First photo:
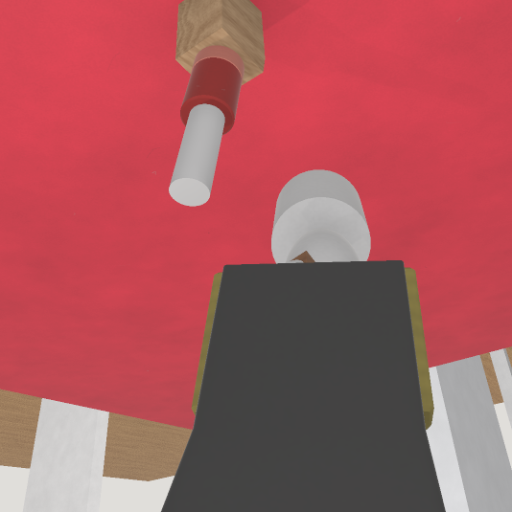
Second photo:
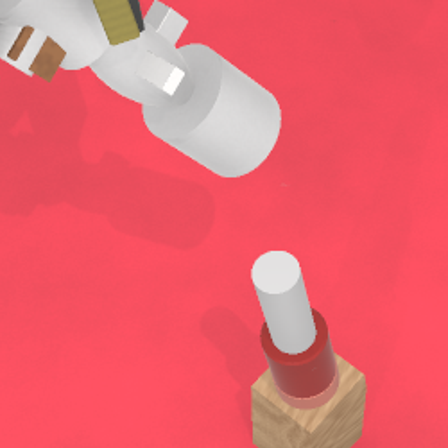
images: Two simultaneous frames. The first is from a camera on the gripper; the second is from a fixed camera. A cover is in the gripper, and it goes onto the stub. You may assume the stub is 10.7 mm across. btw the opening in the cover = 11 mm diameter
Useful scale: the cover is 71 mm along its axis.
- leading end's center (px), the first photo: [318, 210]
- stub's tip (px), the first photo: [189, 192]
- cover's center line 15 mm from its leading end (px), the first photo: [320, 233]
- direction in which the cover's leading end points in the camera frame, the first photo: [0.02, -0.27, 0.96]
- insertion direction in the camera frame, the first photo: [0.04, -0.69, 0.72]
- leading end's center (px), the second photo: [242, 132]
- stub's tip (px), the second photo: [275, 272]
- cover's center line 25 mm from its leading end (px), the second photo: [169, 83]
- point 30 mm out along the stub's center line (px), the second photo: [254, 198]
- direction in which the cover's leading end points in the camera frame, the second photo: [0.54, 0.23, 0.81]
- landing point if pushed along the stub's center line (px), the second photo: [246, 145]
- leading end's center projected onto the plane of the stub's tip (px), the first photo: [318, 195]
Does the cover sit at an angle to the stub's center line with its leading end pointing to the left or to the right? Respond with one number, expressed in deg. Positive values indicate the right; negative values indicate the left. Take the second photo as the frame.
28
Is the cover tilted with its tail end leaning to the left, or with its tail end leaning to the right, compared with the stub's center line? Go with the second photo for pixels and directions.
left
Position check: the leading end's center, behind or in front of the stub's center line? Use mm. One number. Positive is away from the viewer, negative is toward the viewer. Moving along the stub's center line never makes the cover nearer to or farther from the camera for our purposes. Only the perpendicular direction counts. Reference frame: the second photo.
33.4
